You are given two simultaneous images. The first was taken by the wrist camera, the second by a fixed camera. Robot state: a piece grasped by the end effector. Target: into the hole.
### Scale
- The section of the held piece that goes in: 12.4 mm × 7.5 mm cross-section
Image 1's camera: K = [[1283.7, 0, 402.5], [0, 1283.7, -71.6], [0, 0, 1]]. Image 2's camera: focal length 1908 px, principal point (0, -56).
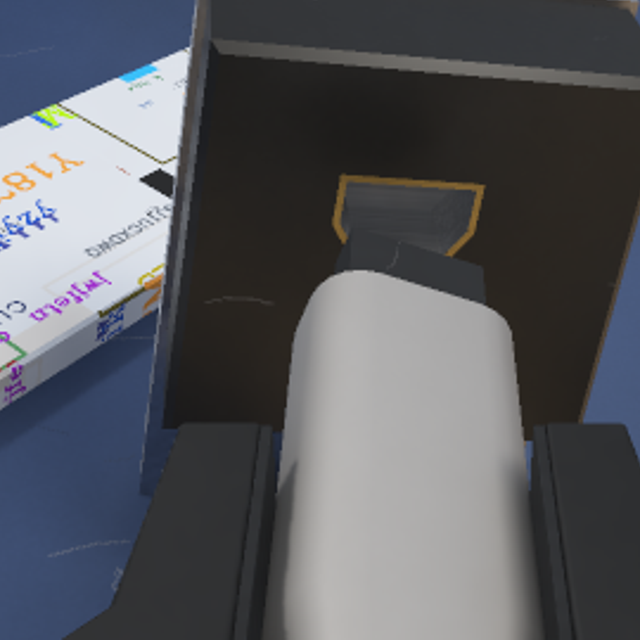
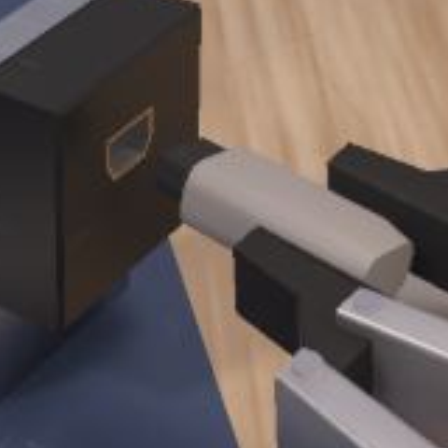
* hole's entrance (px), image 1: (405, 220)
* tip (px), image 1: (403, 276)
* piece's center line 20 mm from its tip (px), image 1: (403, 449)
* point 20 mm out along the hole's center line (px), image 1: (436, 359)
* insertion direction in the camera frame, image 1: [-0.13, -0.38, 0.92]
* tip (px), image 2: (175, 164)
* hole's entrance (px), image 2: (129, 146)
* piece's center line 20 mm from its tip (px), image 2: (268, 213)
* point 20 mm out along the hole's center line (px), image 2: (226, 182)
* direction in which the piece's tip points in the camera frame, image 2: [-0.71, -0.34, 0.61]
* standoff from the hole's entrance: 10.9 mm
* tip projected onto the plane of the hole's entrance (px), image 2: (123, 144)
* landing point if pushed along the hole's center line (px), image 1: (388, 206)
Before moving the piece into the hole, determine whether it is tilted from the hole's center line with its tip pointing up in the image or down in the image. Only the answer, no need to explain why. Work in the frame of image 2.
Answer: up
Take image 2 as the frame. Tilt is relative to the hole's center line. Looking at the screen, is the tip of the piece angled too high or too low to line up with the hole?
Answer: Too high
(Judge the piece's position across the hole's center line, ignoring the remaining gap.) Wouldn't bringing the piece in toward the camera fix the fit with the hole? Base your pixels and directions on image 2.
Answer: No
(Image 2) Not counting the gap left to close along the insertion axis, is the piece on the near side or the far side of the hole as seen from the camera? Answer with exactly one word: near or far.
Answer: near
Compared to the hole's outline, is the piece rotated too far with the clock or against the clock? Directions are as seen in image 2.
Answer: with
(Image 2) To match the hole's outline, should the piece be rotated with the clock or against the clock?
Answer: against
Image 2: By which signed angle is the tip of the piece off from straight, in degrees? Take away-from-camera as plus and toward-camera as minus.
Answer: +4°
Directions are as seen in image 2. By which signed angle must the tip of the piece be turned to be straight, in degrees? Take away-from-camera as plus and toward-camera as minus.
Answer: -4°
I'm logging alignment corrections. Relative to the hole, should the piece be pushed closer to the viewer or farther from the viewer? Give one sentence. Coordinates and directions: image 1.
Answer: It should be pushed farther from the viewer.
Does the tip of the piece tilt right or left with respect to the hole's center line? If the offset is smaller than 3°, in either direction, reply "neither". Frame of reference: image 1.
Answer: right
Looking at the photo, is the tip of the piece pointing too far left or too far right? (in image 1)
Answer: It's pointing too far right.
